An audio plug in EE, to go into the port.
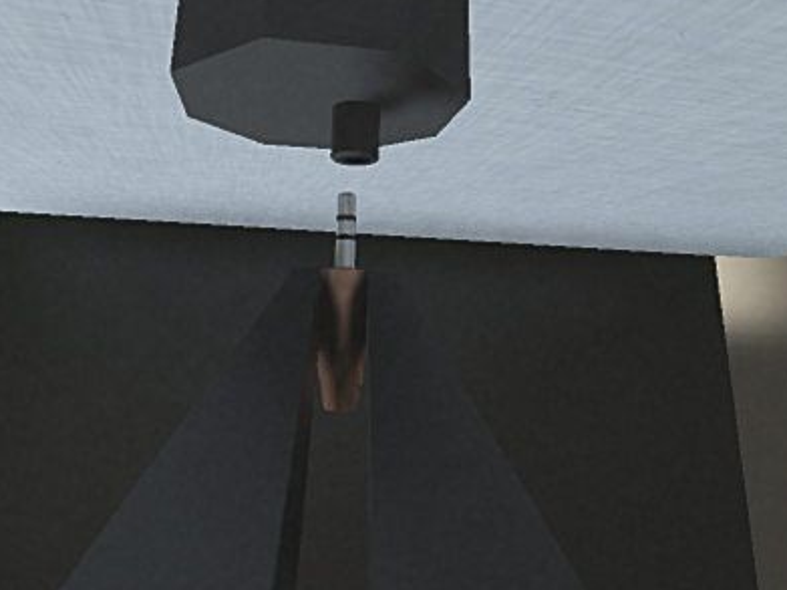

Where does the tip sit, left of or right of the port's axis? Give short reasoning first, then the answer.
Tip at (347, 193), port at (354, 160)
Gap along the axis ≈ 6.4 mm
Pushed straight in, it lands at (348, 160)
Its miss has a component of 6.6 px left
Scale that way ≈ 5.37 px/mm
Offset = 6.6 / 5.37 = 1.2 mm
Answer: Left
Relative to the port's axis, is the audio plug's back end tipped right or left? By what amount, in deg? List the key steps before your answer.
Tip at (347, 193)
30 mm back along its center line: (341, 365)
If it were straight, that would be at (341, 365)
The difference has a component of 0.4 px right
At about 5.87 px/mm, that's 0.4 / 5.87 = 0.1 mm
Its back end leans asin(0.1 / 30) = 0° that way
Answer: 0°
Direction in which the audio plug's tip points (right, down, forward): [0.02, -0.97, 0.25]
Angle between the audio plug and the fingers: 53°
